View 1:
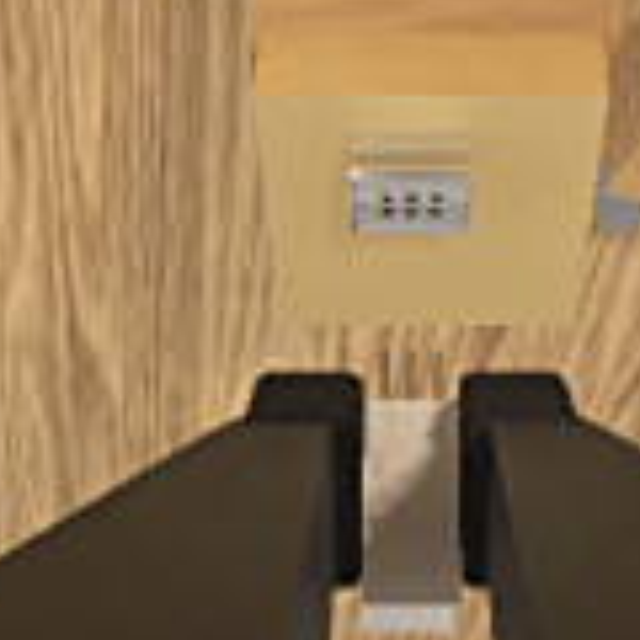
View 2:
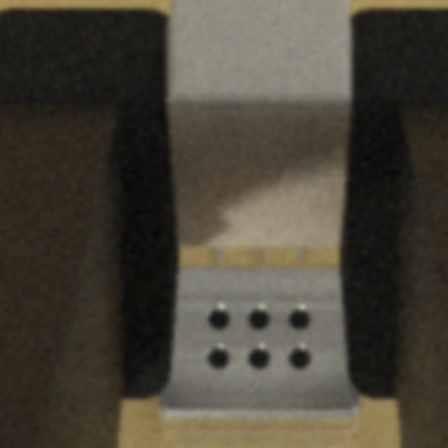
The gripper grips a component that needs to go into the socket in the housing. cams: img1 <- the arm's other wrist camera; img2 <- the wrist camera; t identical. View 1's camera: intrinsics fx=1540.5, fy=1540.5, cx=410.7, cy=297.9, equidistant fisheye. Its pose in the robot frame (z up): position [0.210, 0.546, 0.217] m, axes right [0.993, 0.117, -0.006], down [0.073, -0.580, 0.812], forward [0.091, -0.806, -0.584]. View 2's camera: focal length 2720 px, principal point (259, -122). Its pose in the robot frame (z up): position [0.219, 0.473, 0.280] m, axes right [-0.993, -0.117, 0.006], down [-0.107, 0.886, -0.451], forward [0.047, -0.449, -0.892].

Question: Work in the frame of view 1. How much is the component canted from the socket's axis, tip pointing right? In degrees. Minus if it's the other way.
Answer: 0
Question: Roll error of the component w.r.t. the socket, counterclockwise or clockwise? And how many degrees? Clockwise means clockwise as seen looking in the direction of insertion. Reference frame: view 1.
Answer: 0°
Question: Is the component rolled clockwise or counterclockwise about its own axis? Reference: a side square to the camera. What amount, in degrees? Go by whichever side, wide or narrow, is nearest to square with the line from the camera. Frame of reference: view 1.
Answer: Hard to tell from this view: somewhere between 23° clockwise and 11° counterclockwise. I'd look again from closer, or from another side.
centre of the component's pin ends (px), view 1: (411, 359)
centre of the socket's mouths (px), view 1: (411, 206)
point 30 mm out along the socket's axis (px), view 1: (409, 455)
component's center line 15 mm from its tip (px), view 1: (411, 495)
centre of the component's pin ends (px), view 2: (259, 233)
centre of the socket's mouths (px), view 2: (259, 337)
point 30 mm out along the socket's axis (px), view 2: (262, 167)
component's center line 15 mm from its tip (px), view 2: (259, 136)
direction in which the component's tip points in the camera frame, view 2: [0.00, 0.45, 0.89]
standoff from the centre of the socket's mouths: 19.2 mm
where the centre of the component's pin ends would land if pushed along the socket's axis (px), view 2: (257, 336)
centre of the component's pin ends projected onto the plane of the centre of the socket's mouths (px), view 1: (412, 207)
